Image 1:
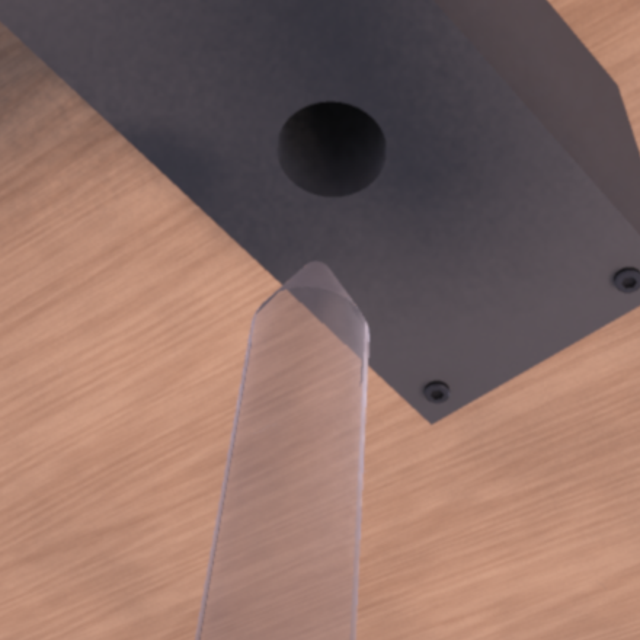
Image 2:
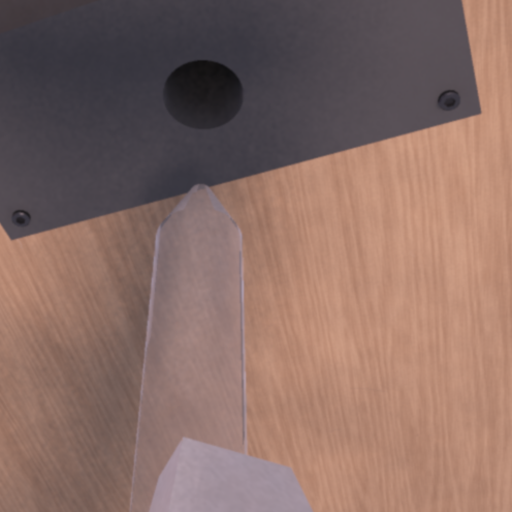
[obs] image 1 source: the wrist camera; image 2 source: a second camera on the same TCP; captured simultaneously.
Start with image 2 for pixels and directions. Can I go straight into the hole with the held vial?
Yes. It's lined up and straight, so slide it straight in.

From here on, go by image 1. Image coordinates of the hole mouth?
(331, 150)

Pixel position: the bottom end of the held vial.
(316, 272)

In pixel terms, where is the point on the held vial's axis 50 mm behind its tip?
(279, 602)

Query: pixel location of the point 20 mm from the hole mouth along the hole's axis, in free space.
(323, 227)

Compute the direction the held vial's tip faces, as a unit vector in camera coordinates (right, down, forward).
[0.11, -0.57, 0.82]

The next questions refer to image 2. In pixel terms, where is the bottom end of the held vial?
(200, 192)

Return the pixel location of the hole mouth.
(203, 95)

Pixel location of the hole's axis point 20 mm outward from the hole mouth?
(200, 156)

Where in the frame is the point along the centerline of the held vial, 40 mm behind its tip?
(193, 382)

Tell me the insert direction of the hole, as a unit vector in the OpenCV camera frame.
[0.03, -0.64, 0.77]

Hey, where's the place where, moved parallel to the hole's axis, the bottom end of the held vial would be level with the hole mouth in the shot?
(204, 97)

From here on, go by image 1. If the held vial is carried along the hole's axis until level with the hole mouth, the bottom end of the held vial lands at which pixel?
(329, 152)

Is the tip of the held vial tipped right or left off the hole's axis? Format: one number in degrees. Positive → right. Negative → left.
0
